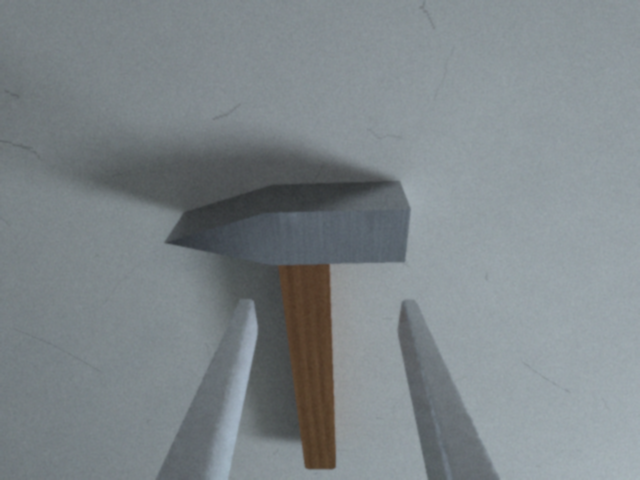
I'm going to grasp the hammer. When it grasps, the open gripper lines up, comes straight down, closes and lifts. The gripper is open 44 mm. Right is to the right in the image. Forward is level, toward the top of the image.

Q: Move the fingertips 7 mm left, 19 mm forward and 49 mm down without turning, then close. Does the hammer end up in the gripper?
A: No

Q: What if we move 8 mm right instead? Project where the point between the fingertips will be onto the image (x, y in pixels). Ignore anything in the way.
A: (353, 315)

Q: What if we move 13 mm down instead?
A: (327, 287)

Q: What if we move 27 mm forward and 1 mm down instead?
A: (328, 240)

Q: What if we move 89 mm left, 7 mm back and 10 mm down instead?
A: (65, 304)

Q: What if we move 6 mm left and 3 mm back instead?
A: (306, 322)

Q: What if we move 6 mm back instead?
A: (326, 328)

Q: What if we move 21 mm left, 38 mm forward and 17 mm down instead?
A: (257, 176)
